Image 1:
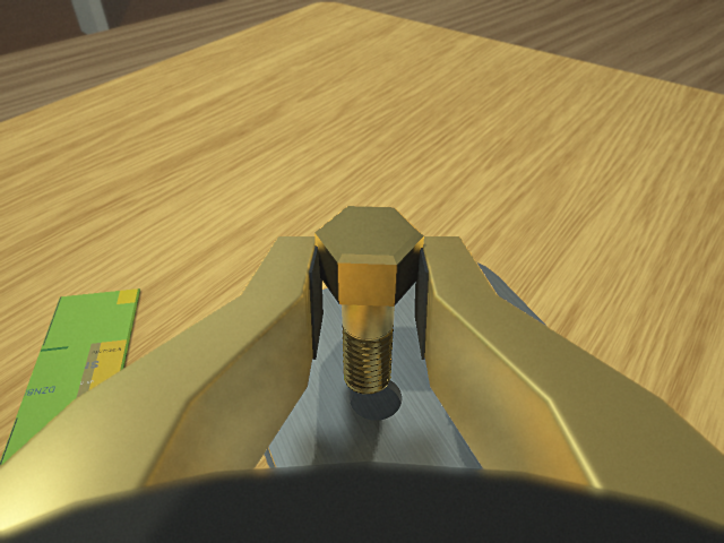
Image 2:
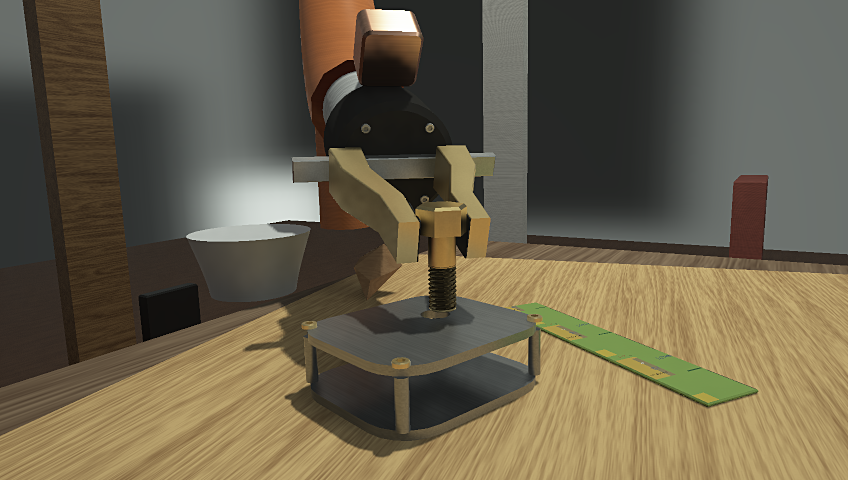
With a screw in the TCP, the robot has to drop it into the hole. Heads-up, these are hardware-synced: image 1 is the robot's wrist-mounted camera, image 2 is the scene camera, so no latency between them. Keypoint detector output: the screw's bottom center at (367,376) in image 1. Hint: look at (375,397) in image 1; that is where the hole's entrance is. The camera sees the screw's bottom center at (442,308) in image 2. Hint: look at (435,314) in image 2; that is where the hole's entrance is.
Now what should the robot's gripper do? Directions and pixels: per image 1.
Swing the screw's top 2.9° toward the camera, pivoting on its bottom. Move the screw 0.0022 m right and 0.0038 m toward the camera. Then guide it straight in.
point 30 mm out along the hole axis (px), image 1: (377,313)
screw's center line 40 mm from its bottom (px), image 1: (369,245)
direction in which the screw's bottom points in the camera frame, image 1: [-0.01, 0.78, 0.63]
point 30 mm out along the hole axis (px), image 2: (433,244)
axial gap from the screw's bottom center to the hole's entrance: 0.0034 m
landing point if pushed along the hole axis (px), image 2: (442,316)
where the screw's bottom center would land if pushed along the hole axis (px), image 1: (367,384)
